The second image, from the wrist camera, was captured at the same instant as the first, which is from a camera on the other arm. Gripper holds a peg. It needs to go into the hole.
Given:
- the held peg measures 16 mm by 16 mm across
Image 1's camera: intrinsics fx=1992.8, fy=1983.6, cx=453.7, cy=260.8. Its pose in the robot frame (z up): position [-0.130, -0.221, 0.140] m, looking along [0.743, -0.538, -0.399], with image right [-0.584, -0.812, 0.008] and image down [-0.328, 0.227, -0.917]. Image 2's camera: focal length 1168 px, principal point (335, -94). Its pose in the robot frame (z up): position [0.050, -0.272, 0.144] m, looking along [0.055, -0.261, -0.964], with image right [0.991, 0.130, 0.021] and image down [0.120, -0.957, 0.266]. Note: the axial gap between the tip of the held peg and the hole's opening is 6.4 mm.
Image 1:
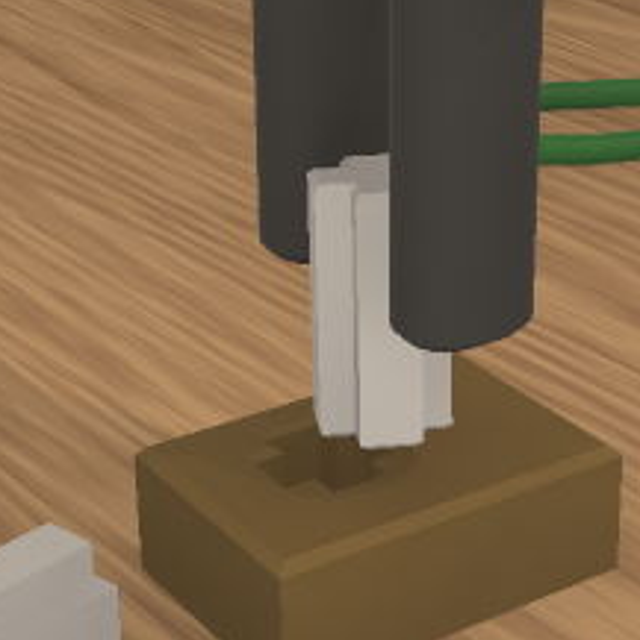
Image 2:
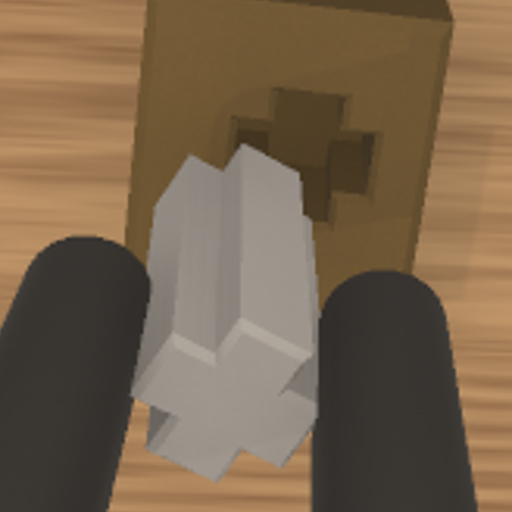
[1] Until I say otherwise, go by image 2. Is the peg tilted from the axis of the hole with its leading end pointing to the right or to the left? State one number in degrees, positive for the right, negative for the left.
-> -2.9
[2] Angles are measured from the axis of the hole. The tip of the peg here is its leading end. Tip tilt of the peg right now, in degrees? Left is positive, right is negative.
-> +2.9°
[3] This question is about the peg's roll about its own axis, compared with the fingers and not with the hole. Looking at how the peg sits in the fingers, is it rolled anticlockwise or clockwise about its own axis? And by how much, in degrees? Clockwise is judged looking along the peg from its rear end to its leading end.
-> 25.6° clockwise
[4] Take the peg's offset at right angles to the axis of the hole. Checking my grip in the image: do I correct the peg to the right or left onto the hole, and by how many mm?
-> Right, 8 mm
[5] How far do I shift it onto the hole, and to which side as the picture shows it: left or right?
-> 8 mm to the right
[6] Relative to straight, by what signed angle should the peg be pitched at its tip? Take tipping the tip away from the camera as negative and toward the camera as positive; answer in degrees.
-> -1.6°
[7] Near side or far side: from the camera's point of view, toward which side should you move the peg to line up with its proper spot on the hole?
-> Near side
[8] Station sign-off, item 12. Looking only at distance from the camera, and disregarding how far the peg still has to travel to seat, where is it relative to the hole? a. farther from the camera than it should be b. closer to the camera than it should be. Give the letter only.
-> a
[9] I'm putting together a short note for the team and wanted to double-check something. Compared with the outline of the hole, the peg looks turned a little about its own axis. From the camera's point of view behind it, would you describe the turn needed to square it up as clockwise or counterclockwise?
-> Counterclockwise
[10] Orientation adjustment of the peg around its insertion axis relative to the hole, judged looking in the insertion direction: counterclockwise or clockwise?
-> counterclockwise
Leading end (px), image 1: (382, 422)
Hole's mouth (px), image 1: (326, 451)
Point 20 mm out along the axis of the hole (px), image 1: (323, 308)
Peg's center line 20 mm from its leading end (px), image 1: (380, 270)
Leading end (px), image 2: (233, 208)
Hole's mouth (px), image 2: (302, 161)
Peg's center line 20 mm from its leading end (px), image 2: (230, 320)
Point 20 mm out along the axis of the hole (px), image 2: (301, 254)
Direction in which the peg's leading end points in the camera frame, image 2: [-0.07, -0.30, 0.95]
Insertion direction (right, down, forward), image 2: [-0.02, -0.27, 0.96]
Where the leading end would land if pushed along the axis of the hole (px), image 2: (237, 181)
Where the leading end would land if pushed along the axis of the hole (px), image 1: (382, 467)
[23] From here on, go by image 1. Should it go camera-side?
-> No.
